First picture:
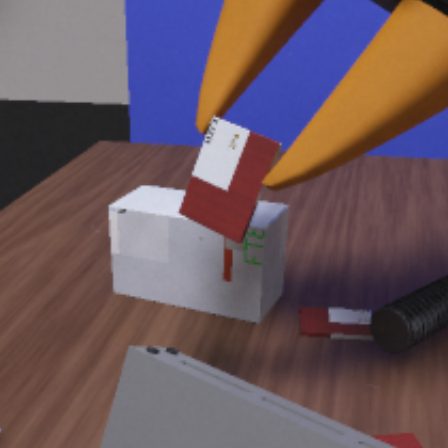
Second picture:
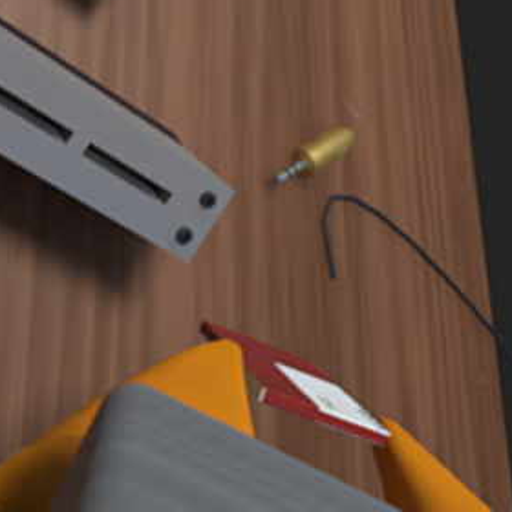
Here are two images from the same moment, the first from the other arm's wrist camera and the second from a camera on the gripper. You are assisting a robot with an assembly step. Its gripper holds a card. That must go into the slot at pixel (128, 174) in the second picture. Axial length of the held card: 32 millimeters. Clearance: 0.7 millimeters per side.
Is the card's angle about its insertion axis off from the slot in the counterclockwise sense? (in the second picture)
Yes.
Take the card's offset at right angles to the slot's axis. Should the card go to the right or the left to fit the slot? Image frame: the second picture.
It should go to the left.
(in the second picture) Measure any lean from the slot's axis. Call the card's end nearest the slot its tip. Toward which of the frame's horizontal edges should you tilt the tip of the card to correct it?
Toward the top edge
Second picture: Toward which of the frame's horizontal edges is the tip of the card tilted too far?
Toward the bottom edge
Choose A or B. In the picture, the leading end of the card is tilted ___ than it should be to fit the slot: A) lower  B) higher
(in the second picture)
A
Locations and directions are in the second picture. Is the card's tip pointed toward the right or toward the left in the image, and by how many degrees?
Toward the right, 4°
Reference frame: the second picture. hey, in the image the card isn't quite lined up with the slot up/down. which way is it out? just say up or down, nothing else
down
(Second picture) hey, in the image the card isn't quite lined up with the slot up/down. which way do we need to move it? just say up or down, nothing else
up
